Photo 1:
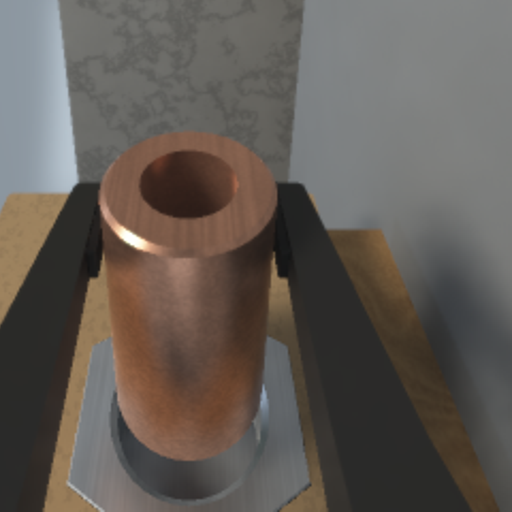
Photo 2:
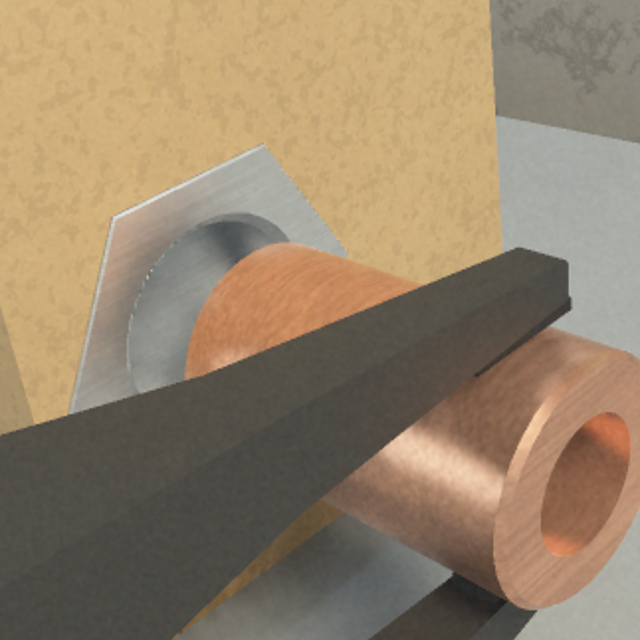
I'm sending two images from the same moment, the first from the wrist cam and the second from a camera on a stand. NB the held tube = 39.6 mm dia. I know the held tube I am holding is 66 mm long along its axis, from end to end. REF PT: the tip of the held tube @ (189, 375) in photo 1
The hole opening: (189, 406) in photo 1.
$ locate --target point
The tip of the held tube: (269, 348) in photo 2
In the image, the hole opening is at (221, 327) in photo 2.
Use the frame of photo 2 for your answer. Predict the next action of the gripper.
It's lined up and straight, so push it straight in.
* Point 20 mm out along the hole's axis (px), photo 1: (189, 359)
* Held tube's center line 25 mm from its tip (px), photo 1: (189, 311)
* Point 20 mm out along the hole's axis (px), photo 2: (294, 359)
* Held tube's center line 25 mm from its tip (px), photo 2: (371, 392)
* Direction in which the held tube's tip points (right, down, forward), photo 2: [-0.65, -0.27, 0.71]
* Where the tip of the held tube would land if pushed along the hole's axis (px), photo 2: (221, 327)
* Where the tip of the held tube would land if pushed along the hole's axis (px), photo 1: (189, 406)
